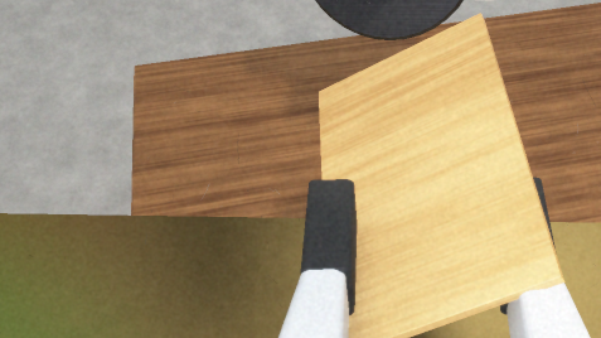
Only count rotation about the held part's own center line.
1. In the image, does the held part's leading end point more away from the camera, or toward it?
away
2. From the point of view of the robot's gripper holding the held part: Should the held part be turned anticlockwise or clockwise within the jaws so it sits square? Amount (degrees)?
clockwise, 28 deg
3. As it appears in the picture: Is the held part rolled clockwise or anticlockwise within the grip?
anticlockwise
